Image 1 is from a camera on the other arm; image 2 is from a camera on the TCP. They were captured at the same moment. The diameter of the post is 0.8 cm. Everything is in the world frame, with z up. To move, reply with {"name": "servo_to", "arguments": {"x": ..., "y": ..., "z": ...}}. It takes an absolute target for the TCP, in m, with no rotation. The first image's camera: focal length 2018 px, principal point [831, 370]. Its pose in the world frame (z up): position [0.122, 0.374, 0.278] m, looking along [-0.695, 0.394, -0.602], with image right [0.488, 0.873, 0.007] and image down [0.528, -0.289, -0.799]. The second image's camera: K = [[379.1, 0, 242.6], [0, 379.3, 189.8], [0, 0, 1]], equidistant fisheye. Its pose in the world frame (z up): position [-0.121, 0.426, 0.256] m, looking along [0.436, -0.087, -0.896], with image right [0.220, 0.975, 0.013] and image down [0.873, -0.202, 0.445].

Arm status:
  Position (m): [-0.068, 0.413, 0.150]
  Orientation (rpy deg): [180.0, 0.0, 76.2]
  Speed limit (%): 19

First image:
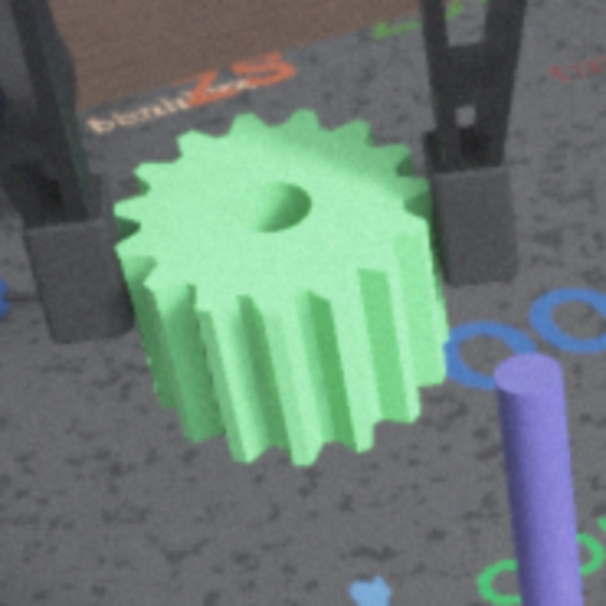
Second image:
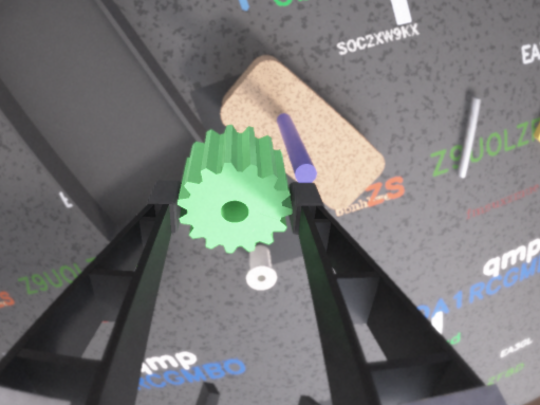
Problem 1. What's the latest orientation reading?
[180.0, 0.0, 76.2]
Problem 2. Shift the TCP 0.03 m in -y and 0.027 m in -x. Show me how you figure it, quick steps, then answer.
Now at [-0.068, 0.413, 0.150]
Move by [-0.027, -0.030, 0.000]
x: -0.068 - 0.027 = -0.095
y: 0.413 - 0.030 = 0.383
z: 0.150 + 0.000 = 0.150
Answer: {"name": "servo_to", "arguments": {"x": -0.095, "y": 0.383, "z": 0.150}}
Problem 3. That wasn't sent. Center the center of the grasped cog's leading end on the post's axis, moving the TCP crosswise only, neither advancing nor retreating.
{"name": "servo_to", "arguments": {"x": -0.058, "y": 0.437, "z": 0.150}}
